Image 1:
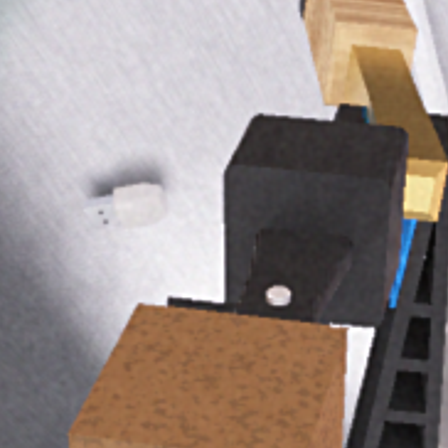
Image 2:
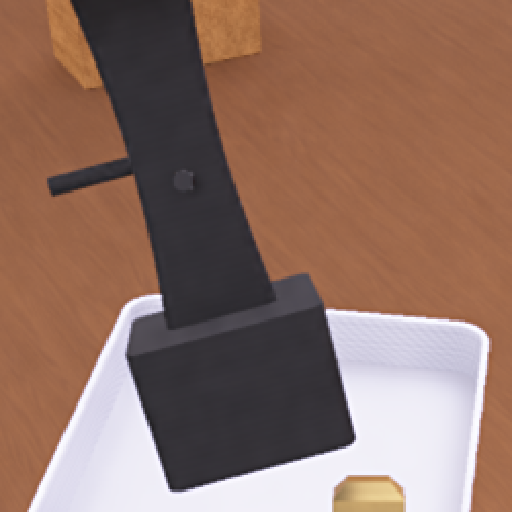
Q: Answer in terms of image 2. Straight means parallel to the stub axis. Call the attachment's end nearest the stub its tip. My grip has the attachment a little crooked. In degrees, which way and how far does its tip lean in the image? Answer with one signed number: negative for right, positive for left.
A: -14°
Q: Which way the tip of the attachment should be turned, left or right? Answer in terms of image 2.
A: It should be turned to the left.
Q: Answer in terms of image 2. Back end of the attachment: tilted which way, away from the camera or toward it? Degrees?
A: Toward the camera, 9°
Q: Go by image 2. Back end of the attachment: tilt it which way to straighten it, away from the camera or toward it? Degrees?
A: Away from the camera, 9°
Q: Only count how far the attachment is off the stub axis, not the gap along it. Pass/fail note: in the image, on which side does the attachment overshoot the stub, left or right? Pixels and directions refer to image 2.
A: Left
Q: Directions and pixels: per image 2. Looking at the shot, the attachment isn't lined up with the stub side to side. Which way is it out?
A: Left
